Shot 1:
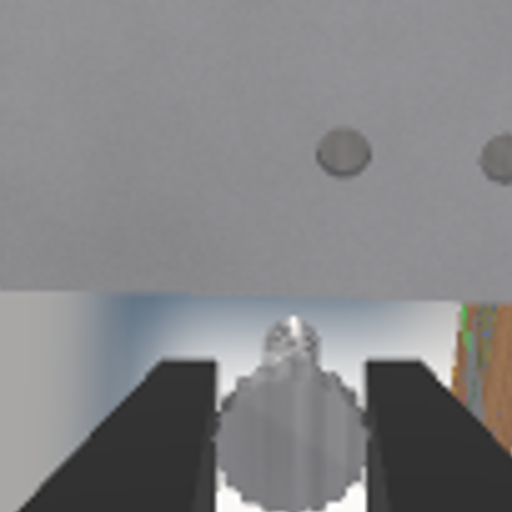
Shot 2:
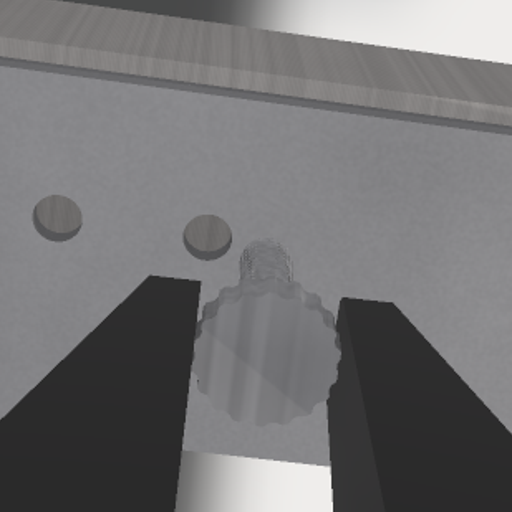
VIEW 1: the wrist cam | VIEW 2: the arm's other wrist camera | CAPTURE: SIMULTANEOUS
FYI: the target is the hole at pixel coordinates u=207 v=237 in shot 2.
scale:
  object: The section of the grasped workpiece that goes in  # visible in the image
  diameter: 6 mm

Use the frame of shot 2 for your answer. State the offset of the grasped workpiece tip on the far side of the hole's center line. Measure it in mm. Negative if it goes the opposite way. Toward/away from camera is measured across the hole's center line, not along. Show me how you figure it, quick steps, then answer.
Shot 2: tip at (265, 260), hole at (207, 237)
Shot 1: tip at (291, 342), hole at (343, 153)
Let g be the gap along the axis, d the offset away from shot 2's camera, and s the offset to the right in shot 2
s ≈ 7.3 mm
In shot 2 it looks 2.3 mm out along the axis: 0.34 g + 0.94 d - 0.06 s = 2.3
In shot 1 it looks 20.0 mm out along the axis: 0.3 g - 0.95 d + 0.06 s = 20.0
Solving: g = 34.7 mm, d = -9.6 mm
=> -9.6
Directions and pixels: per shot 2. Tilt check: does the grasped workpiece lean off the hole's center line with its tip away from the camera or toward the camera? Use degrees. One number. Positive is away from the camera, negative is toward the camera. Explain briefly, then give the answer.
If it were straight, the grasped workpiece would be seen about 21° from end-on
It's seen about 23° from end-on
Its tail end leans 23 - 21 = 2° away from the camera, so its tip points toward the camera
=> -2
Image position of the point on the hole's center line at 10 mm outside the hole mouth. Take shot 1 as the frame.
(345, 178)
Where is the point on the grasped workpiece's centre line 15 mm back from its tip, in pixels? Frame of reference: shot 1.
(291, 404)
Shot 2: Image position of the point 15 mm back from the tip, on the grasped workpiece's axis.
(265, 318)
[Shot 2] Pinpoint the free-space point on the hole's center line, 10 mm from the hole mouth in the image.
(206, 263)
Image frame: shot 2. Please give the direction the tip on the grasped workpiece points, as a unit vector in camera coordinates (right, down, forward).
[0.00, -0.39, 0.92]
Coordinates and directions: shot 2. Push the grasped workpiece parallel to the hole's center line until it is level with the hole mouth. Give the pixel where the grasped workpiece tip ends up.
(258, 172)
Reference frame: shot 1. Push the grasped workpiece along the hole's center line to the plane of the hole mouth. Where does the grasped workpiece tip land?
(297, 228)
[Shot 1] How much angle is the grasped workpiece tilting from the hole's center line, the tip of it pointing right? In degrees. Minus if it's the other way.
-1
